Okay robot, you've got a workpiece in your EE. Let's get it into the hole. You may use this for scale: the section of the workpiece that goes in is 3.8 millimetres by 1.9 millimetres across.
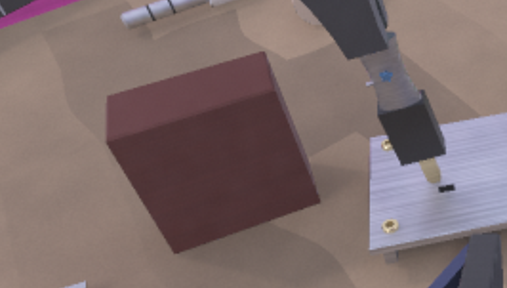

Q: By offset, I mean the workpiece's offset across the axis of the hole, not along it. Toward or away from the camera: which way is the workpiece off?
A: Away from the camera

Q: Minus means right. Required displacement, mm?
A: -2.1 mm

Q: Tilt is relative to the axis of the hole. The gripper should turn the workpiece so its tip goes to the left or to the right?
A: So the tip goes to the left.
